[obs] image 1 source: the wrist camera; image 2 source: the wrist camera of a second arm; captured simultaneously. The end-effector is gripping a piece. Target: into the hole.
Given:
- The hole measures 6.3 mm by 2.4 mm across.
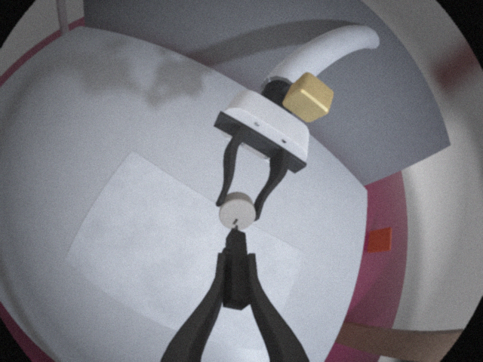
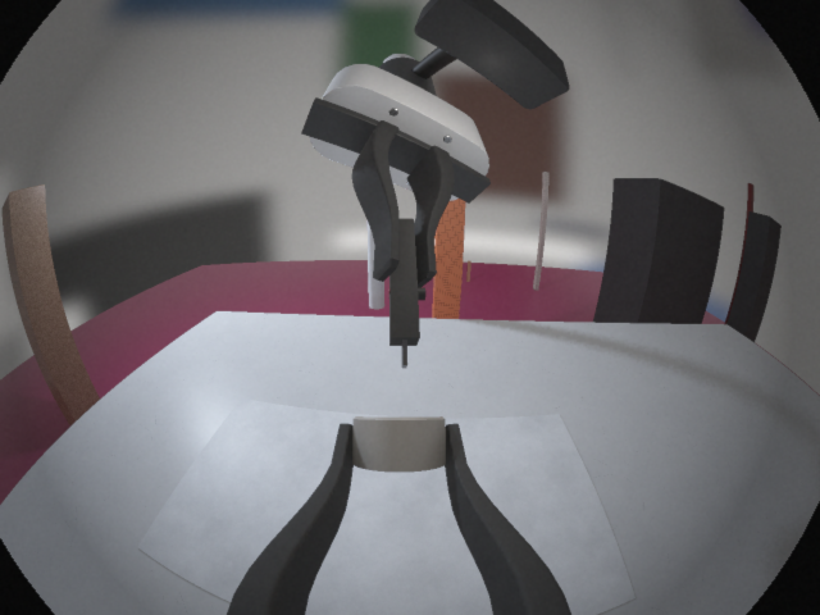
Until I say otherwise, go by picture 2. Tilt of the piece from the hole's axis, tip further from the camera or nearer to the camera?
nearer
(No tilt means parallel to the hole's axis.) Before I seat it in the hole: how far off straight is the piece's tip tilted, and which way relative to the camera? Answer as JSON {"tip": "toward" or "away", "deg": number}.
{"tip": "toward", "deg": 2}
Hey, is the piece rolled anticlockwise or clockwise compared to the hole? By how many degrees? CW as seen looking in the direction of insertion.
Can't tell exactly from this view: somewhere between 13 deg clockwise and 25 deg anticlockwise. A closer look or another angle would help.
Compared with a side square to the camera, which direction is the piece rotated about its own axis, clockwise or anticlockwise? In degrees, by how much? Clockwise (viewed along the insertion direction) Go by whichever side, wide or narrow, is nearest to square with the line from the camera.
Unclear from this view: probably between 7 deg clockwise and 30 deg anticlockwise. I'd look again from closer, or from another side.
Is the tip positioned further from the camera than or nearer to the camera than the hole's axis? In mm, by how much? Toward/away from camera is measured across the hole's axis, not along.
nearer, 5.2 mm
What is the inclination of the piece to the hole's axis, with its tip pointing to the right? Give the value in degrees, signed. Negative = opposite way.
1
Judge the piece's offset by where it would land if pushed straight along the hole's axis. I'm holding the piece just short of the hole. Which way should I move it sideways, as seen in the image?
Left.
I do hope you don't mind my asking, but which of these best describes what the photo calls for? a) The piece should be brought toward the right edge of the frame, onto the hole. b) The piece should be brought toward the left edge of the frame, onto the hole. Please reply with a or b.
b
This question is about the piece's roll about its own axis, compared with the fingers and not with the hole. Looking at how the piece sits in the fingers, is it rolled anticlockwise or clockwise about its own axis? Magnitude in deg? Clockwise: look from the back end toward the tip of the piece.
Unclear from this view: probably between 40 deg clockwise and 3 deg clockwise. I'd look again from closer, or from another side.
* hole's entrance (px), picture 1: (235, 221)
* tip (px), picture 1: (235, 227)
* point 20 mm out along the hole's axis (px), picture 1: (235, 236)
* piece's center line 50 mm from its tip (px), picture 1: (236, 285)
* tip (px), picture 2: (404, 366)
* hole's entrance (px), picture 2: (395, 417)
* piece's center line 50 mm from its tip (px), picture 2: (401, 247)
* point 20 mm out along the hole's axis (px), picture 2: (395, 362)
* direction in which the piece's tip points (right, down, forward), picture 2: [0.02, 0.92, -0.40]
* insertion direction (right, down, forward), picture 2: [0.00, 0.93, -0.36]
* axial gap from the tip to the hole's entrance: 17.5 mm
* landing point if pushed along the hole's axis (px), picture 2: (404, 417)
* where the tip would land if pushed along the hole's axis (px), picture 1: (235, 215)
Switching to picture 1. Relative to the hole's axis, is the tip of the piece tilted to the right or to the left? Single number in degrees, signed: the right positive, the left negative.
0
